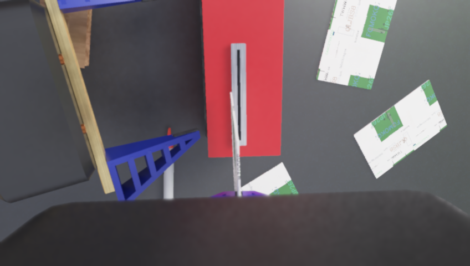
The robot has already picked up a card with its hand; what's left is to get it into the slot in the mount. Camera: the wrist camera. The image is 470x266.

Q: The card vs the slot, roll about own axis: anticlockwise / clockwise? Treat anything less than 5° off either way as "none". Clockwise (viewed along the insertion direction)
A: none
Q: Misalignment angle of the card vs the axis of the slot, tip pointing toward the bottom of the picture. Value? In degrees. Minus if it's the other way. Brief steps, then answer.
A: Tip at (232, 136)
50 mm back along its center line: (236, 170)
If it were straight, that would be at (237, 168)
The difference has a component of 1.6 px toward the bottom of the picture
At about 2.01 px/mm, that's 1.6 / 2.01 = 0.8 mm
Its tail end leans asin(0.8 / 50) = 1° that way, so its tip points toward the top of the picture
So: -1
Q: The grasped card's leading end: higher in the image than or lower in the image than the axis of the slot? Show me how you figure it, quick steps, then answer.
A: Tip at (232, 136), slot at (239, 96)
Gap along the axis ≈ 5.0 mm
Pushed straight in, it lands at (232, 134)
Its miss has a component of 37.2 px toward the bottom of the picture
Scale that way ≈ 1.6 px/mm
Offset = 37.2 / 1.6 = 23.2 mm
So: Lower
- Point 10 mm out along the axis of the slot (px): (240, 100)
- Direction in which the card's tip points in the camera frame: [-0.03, -0.30, 0.95]
